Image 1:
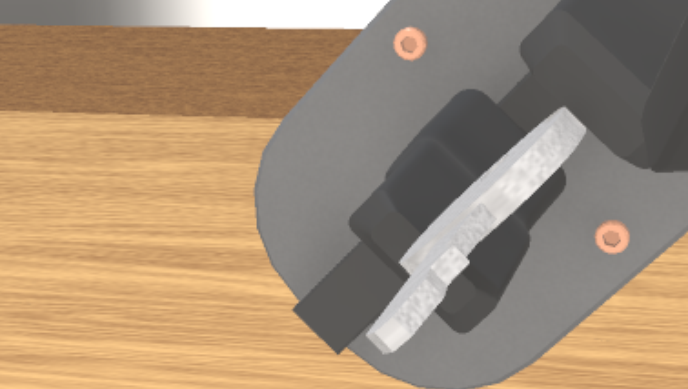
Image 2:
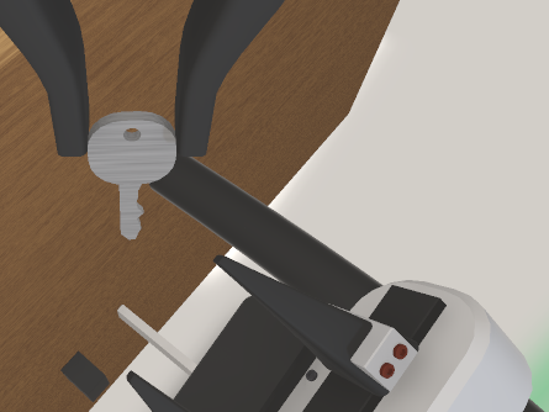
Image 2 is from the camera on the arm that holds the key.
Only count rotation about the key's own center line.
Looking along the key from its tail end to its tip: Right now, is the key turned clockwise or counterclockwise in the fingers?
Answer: counterclockwise
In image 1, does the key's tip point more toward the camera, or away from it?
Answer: toward
